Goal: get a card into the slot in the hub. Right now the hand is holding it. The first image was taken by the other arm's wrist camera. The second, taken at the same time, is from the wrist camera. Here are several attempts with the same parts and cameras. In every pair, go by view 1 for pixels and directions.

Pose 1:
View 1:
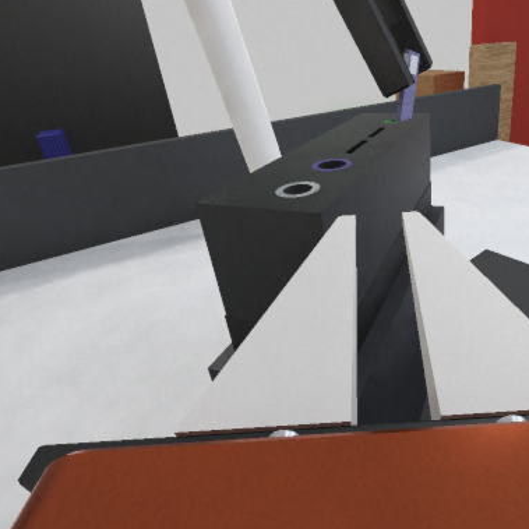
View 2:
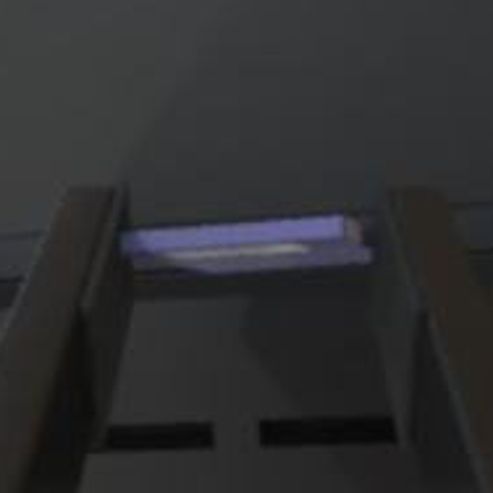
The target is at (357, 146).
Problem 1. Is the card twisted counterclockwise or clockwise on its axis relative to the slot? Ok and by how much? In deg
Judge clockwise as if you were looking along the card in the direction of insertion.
0°

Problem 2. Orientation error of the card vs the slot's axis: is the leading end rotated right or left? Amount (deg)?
Left, 10°

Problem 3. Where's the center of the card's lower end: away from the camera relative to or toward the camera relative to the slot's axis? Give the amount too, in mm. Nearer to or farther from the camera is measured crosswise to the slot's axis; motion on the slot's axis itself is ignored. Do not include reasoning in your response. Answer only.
Toward, 4.5 mm

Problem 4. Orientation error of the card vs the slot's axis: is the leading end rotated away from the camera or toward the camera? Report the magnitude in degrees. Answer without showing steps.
Toward, 5°
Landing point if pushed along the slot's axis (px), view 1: (405, 145)

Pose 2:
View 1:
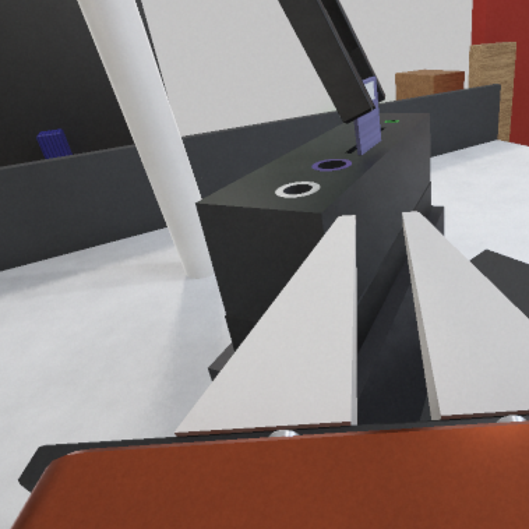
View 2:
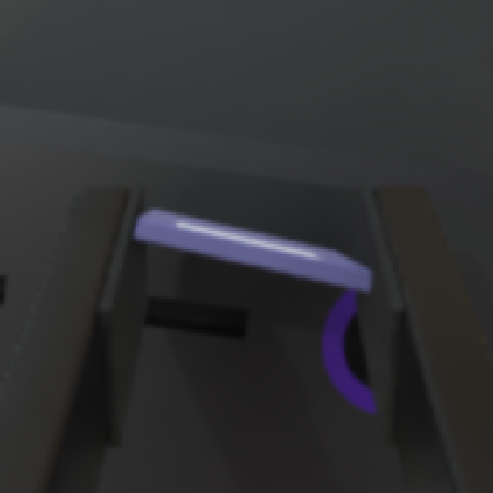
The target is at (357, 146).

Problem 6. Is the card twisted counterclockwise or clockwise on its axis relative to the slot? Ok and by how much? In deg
Clockwise, 5°

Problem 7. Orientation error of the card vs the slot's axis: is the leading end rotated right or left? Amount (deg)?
Right, 2°

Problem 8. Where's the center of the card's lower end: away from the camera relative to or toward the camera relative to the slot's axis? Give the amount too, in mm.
Toward, 14.2 mm

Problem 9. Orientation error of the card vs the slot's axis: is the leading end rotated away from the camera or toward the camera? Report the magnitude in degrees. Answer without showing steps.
Away, 3°
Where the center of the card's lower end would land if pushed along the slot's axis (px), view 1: (370, 152)
